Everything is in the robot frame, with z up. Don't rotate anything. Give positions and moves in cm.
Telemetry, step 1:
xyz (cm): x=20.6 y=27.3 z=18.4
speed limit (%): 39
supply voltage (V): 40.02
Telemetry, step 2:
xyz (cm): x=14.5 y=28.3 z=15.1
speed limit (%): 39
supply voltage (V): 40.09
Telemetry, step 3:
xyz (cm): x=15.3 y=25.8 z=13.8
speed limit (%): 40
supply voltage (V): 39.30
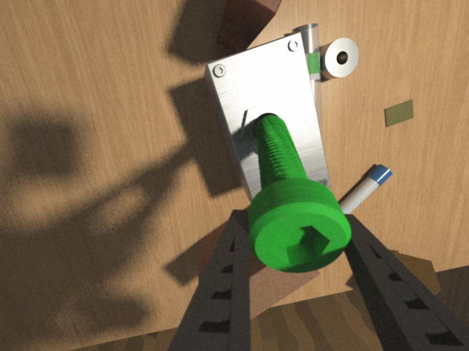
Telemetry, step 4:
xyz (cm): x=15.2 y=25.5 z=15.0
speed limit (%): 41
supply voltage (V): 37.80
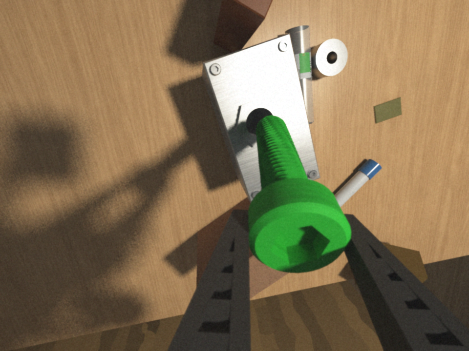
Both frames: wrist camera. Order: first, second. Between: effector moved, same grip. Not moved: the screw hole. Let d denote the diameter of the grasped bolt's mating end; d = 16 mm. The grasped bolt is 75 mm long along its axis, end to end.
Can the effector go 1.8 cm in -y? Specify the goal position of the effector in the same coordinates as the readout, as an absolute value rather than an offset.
x=15.2 y=23.7 z=15.0
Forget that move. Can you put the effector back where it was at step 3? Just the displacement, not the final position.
x=0.1 y=0.3 z=-1.2
